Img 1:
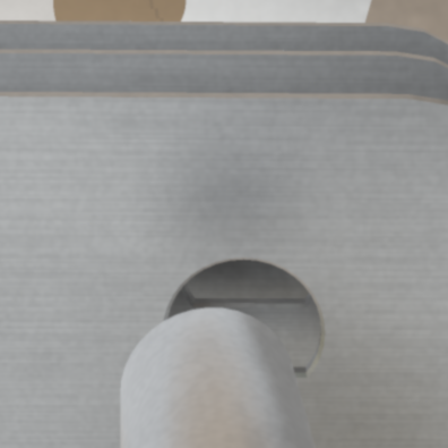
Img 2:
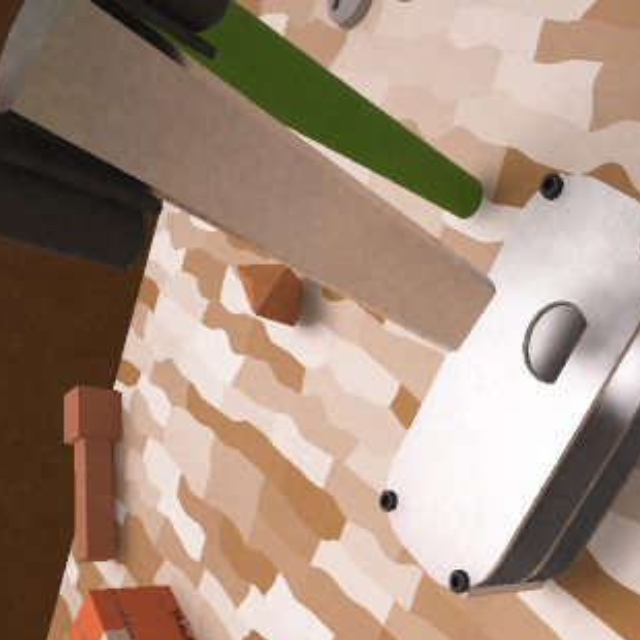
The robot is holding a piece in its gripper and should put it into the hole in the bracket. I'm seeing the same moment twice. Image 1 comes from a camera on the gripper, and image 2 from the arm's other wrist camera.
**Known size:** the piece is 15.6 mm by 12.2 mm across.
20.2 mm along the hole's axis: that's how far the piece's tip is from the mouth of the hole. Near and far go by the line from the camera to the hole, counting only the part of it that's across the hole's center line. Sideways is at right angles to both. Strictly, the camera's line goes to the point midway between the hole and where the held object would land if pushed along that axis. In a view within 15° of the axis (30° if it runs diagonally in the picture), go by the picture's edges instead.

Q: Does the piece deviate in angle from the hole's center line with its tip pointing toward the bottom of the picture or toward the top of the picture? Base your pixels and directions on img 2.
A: down

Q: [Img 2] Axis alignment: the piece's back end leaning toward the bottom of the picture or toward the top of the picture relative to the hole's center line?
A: up

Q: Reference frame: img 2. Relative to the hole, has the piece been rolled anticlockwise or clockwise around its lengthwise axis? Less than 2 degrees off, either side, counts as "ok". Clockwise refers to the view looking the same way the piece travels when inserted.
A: ok

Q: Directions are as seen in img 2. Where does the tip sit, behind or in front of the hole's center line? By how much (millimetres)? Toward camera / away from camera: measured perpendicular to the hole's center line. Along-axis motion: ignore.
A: behind, 5.6 mm

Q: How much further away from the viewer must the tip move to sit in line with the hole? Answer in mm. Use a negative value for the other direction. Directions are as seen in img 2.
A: -5.6
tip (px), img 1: x=208, y=389
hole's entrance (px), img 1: x=243, y=332
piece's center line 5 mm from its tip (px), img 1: x=212, y=417
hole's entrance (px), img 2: x=554, y=342
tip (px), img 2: x=463, y=311
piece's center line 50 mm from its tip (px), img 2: x=160, y=120
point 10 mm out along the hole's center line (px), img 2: x=523, y=328
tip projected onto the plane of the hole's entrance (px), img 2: x=533, y=340
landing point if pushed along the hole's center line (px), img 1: x=221, y=287
